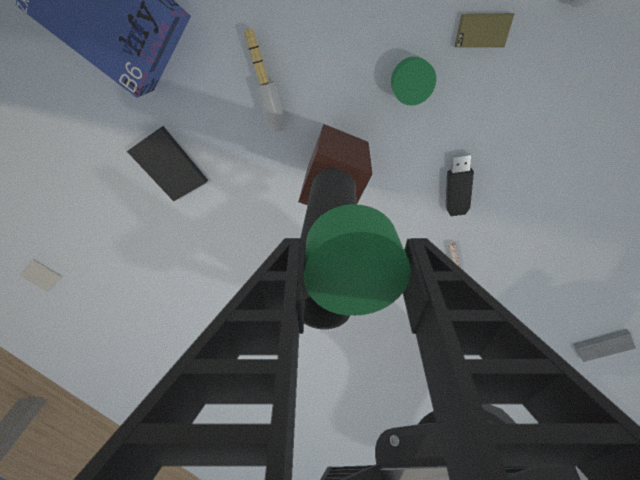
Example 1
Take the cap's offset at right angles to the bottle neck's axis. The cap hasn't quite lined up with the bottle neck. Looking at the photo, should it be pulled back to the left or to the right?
It should be pulled back to the left.
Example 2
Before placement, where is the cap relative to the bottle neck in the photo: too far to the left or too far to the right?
It's too far to the right.
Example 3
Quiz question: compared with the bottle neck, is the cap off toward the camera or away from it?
Toward it
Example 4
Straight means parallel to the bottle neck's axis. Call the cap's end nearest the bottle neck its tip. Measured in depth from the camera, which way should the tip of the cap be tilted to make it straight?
Toward the camera
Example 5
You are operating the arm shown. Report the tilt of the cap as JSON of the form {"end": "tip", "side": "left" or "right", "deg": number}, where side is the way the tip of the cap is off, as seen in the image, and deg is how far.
{"end": "tip", "side": "left", "deg": 5}
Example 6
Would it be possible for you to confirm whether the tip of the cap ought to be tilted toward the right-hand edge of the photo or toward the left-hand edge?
It ought to be tilted toward the right-hand edge.
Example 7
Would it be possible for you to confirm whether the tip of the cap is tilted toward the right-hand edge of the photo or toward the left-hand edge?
It is tilted toward the left-hand edge.
